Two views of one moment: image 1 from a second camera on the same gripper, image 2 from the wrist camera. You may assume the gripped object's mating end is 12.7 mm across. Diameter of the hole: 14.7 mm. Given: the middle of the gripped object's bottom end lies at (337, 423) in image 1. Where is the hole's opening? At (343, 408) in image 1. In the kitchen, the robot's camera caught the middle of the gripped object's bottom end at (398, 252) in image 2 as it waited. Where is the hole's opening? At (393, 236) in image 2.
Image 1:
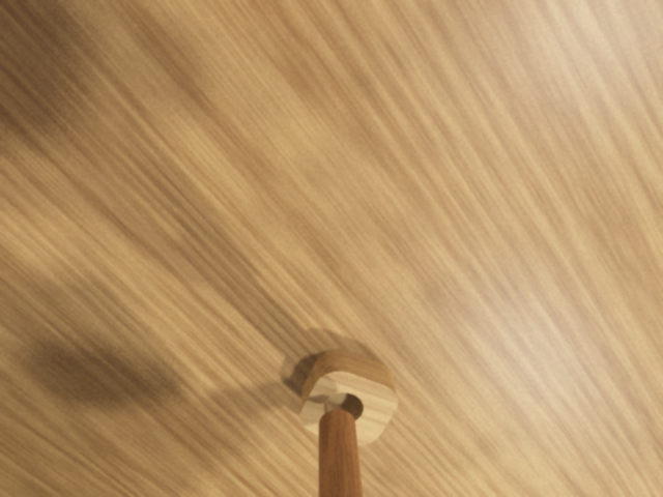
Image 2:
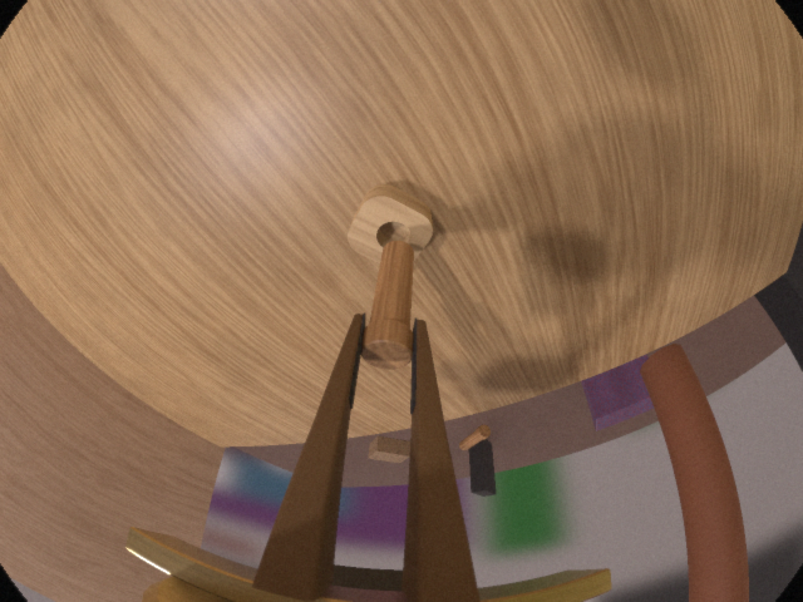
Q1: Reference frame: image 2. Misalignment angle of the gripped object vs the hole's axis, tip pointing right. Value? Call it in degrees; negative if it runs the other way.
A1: +1
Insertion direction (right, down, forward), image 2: [0.04, -0.69, 0.72]
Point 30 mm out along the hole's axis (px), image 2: (388, 282)
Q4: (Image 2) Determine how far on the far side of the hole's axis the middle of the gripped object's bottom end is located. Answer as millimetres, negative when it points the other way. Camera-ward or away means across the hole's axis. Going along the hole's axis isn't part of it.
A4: +1.8
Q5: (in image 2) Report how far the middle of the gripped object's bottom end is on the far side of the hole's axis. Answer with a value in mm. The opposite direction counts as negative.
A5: +1.8
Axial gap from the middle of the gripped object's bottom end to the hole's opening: 8.9 mm
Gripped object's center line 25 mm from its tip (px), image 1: (340, 483)
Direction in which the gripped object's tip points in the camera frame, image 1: [-0.02, -0.36, 0.93]
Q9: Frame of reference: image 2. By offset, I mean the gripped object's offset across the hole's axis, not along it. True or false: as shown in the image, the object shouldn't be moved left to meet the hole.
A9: False
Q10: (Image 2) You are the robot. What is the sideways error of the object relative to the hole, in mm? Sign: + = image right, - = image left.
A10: +2.6 mm
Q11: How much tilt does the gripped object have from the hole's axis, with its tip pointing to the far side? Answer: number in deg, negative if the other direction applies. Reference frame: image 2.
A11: -2
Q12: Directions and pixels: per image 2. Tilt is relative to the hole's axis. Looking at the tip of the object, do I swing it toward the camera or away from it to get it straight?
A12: Away
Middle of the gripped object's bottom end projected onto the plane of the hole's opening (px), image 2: (399, 240)
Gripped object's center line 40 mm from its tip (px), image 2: (389, 331)
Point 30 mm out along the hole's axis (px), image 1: (346, 479)
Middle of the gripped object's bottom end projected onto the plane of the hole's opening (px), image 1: (336, 404)
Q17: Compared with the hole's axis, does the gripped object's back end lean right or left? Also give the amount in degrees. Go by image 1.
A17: Right, 1°
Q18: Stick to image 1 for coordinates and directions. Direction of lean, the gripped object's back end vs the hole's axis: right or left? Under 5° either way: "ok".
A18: ok
